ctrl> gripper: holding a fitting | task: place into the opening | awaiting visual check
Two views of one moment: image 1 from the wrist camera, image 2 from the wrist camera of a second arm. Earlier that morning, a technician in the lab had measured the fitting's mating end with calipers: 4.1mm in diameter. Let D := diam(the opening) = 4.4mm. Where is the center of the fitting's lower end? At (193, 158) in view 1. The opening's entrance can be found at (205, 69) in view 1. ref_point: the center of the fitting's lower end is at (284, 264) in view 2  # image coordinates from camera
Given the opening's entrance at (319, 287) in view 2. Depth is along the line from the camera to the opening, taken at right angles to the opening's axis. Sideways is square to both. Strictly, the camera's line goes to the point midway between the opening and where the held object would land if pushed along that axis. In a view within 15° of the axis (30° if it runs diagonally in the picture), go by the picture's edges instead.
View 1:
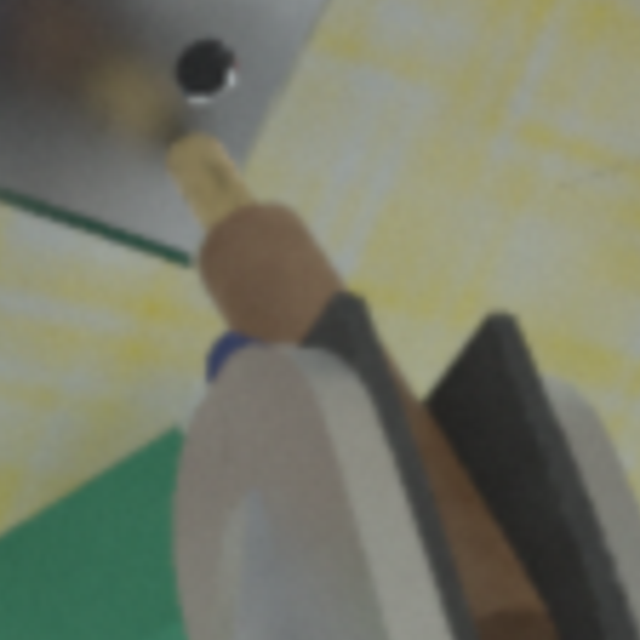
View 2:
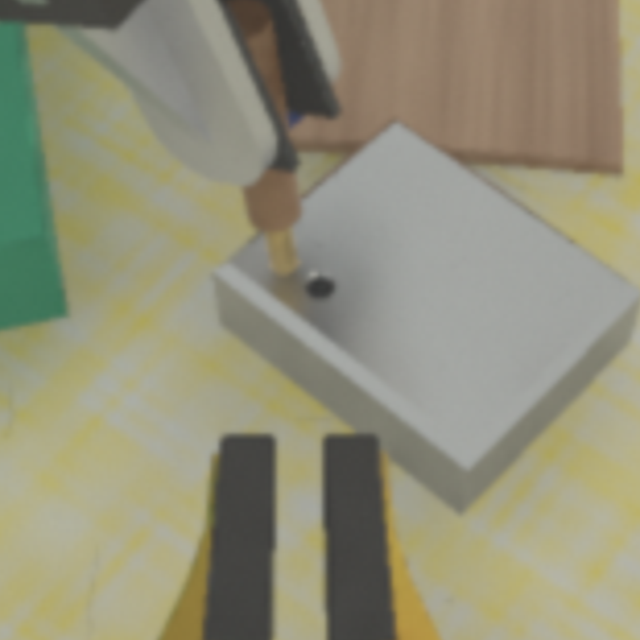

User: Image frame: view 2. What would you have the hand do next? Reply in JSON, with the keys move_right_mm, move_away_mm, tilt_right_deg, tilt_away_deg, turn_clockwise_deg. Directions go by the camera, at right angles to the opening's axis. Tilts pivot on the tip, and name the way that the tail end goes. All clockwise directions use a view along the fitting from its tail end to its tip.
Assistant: {"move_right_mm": 5.0, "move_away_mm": -3.2, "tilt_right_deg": 5, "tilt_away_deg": -4, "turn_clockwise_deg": 0}
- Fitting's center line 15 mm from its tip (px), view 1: (272, 283)
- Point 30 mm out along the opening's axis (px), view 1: (405, 283)
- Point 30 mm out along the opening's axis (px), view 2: (316, 154)
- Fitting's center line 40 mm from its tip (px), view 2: (247, 65)
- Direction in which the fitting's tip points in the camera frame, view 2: [0.09, 0.51, 0.86]
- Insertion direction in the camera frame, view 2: [0.01, 0.46, 0.89]
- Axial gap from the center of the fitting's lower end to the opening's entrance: 1.7 mm
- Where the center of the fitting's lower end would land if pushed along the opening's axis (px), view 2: (285, 270)
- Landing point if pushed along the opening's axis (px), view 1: (184, 148)
